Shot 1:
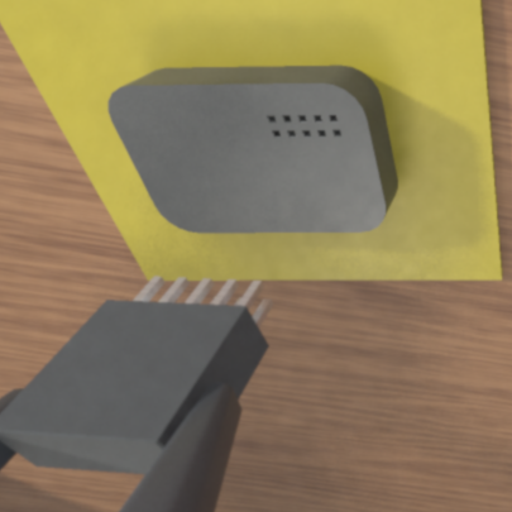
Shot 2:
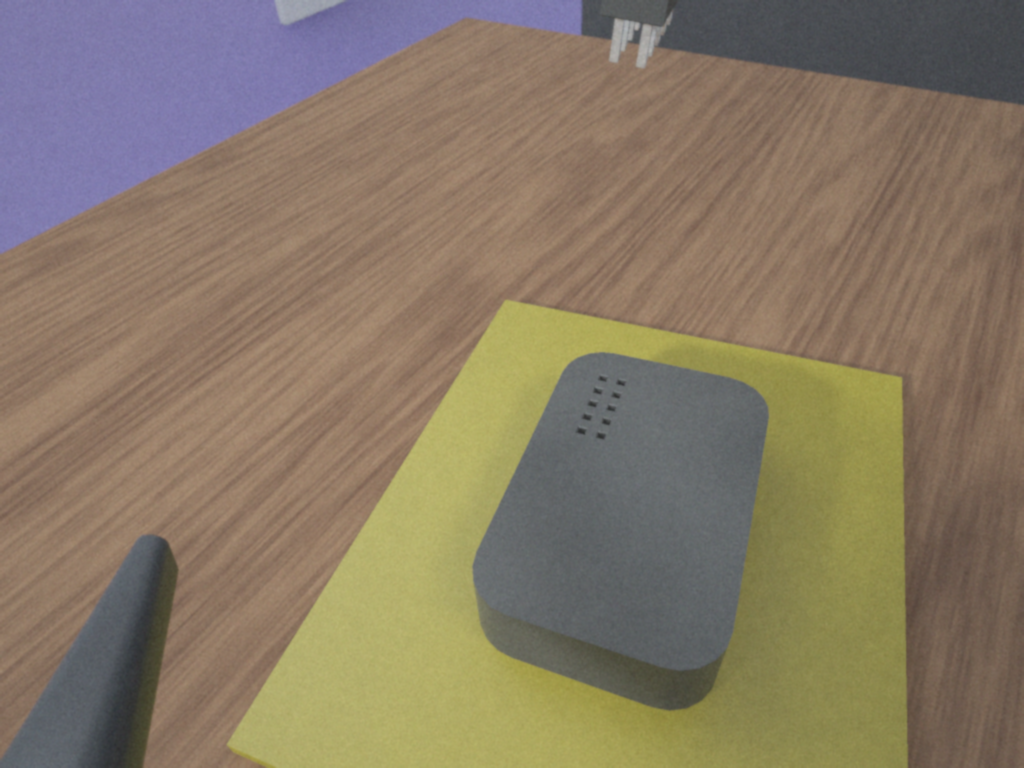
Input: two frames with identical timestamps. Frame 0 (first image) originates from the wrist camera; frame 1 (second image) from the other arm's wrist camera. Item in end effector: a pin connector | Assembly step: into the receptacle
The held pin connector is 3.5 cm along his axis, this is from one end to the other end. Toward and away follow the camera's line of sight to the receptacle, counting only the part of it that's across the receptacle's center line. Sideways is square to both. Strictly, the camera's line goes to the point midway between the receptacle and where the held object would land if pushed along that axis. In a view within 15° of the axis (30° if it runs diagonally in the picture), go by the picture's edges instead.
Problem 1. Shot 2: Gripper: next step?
Swing the pin connector's tail end 5 degrees to the left and 5 degrees away from the viewer, pivoting on its leading end. Shift the pin connector 3 mm to the left and 14 mm toward the viewer. Then guide it straight in.
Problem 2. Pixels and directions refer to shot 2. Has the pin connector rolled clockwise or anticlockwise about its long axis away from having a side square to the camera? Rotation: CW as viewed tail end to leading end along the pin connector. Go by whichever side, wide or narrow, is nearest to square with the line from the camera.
clockwise
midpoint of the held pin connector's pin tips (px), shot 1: (214, 290)
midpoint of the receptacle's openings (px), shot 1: (304, 126)
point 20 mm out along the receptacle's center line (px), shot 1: (279, 152)
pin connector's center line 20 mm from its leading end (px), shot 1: (152, 373)
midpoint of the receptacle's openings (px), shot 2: (602, 405)
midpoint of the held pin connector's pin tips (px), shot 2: (641, 40)
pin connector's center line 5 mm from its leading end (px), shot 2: (645, 13)
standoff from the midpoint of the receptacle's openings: 86 mm
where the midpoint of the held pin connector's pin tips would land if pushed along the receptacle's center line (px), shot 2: (616, 368)
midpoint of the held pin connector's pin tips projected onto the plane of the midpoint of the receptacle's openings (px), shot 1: (349, 125)
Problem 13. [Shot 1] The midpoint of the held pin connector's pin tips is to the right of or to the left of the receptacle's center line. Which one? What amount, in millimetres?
10 mm right
